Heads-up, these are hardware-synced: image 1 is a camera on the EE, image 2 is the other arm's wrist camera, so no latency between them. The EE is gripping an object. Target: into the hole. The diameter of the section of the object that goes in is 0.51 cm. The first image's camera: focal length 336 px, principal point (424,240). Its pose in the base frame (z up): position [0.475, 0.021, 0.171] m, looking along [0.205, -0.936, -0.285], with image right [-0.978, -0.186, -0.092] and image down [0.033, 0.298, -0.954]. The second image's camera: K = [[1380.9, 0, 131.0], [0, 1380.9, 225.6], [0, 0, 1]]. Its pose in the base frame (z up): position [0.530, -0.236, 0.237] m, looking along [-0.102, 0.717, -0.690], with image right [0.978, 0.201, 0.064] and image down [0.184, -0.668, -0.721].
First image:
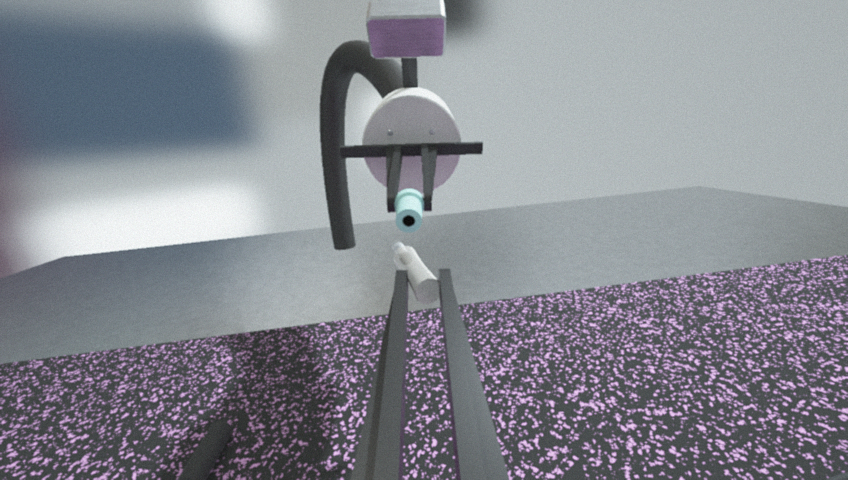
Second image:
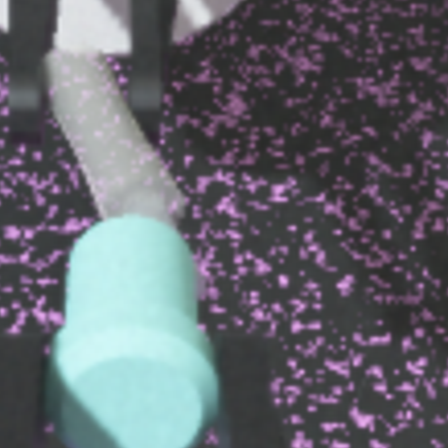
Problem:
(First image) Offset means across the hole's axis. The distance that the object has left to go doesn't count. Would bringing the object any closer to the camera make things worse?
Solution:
No
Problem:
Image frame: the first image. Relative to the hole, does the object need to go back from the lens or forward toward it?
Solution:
Forward toward the lens, 8.9 mm.
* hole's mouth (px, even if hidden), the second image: (131,270)
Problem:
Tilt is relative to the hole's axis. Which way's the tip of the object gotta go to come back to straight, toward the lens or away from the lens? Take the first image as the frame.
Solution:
Toward
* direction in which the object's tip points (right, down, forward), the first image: [-0.32, -0.34, 0.89]
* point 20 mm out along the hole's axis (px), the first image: (407,241)
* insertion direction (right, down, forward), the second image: [0.00, 0.51, -0.86]
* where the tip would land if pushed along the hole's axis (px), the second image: (188,334)
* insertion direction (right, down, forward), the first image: [-0.02, -0.50, 0.87]
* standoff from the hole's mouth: 8.6 mm
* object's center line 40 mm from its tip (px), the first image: (422,282)
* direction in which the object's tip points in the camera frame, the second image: [0.30, 0.60, -0.74]
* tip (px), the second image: (185,291)
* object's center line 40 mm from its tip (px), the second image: (87,103)
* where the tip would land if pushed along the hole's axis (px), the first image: (397,236)
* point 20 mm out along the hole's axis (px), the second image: (131,179)
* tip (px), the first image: (396,244)
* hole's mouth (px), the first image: (408,221)
